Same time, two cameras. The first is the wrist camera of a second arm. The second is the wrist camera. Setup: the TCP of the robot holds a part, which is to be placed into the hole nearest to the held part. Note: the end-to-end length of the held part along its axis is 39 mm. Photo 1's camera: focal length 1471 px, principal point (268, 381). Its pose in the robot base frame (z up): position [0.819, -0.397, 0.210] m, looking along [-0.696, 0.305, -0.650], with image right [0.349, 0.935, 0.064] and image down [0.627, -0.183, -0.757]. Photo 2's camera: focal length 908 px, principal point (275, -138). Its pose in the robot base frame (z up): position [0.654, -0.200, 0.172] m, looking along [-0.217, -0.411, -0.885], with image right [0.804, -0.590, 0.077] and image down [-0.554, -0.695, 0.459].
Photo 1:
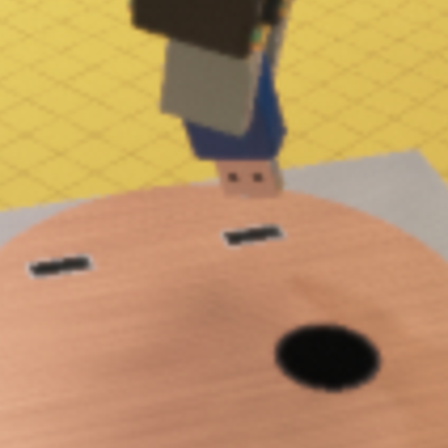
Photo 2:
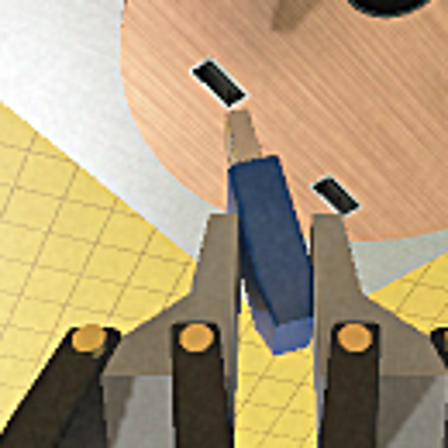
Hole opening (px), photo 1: (253, 235)
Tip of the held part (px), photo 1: (254, 191)
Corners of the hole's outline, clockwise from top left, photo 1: (222, 233), (276, 224), (284, 237), (229, 245)
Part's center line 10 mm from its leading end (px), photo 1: (243, 153)
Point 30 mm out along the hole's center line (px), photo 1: (261, 111)
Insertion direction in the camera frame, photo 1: [-0.06, 0.76, 0.65]
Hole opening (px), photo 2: (219, 83)
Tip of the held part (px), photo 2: (236, 127)
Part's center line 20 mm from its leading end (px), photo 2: (262, 225)
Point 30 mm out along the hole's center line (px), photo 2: (223, 200)
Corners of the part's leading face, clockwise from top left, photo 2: (224, 111), (248, 106), (246, 142), (224, 147)
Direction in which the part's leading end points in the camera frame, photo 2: [-0.27, -0.64, 0.72]
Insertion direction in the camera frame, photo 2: [-0.08, -0.46, 0.89]
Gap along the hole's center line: 13.0 mm
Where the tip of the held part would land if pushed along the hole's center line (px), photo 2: (233, 81)
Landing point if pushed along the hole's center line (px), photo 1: (251, 242)

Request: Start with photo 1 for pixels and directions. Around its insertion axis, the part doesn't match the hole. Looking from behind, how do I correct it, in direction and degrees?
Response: Counter-clockwise by 36.5°

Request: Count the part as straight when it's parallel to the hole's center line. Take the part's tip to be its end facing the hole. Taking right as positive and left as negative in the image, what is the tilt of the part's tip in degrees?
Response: 16.2°

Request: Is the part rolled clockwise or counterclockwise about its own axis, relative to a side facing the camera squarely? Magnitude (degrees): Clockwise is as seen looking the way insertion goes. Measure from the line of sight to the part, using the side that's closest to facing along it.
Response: Can't tell exactly from this view: probably between 42.0° clockwise and 12.0° clockwise. I'd look again from closer, or from another side.

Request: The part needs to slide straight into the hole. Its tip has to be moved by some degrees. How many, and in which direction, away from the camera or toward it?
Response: 7.8 degrees, toward the camera.

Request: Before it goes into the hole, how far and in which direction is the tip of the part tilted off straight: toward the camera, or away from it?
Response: 7.8° away from the camera

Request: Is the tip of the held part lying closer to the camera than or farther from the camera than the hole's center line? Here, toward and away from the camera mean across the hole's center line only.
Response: Closer
